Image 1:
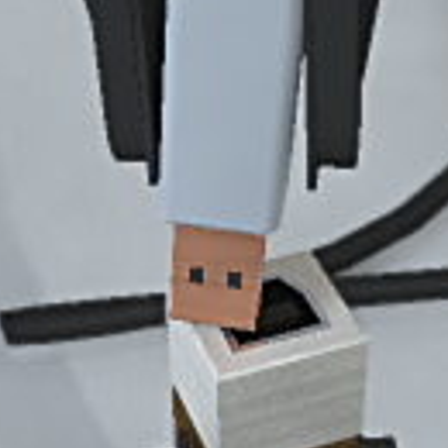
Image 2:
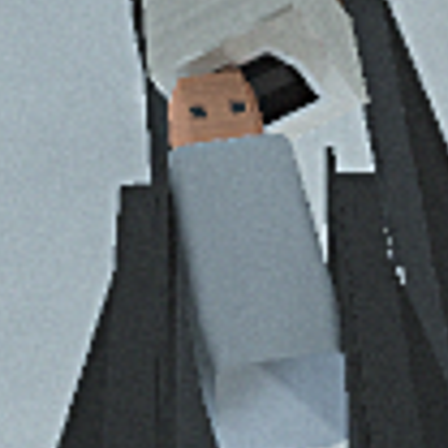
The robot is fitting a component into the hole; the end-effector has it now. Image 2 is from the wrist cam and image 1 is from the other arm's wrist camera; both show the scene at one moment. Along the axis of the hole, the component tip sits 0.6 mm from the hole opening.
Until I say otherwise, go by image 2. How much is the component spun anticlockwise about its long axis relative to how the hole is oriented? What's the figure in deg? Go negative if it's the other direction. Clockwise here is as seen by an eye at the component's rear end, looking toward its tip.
-28
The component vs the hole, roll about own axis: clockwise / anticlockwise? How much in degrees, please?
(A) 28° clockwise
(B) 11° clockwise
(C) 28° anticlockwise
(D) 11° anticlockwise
A
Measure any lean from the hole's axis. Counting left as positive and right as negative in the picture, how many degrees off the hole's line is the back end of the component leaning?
-4°
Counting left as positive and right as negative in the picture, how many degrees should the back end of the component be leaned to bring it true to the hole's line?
4°
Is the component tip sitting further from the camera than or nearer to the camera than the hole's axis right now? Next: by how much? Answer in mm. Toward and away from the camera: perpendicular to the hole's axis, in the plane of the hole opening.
0.1 mm further
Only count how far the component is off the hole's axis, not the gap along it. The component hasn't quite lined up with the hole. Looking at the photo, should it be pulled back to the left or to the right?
It should be pulled back to the right.
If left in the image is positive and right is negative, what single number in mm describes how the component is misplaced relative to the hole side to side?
+4.6 mm
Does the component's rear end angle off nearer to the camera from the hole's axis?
yes
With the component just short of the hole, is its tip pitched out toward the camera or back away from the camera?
Back away from the camera
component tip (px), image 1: [217, 303]
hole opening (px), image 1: [265, 309]
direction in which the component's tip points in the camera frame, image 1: [-0.09, 0.78, 0.62]
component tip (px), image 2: [211, 104]
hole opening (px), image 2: [260, 92]
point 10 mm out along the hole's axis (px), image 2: [271, 167]
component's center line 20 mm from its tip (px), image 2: [245, 247]
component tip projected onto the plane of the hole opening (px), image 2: [210, 100]
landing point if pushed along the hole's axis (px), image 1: [217, 308]
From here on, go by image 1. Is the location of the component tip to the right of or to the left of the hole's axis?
left
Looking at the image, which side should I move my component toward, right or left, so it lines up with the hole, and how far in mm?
Right, 4.6 mm
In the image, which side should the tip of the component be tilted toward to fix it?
Right
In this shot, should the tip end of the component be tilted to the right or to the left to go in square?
It should be tilted to the right.
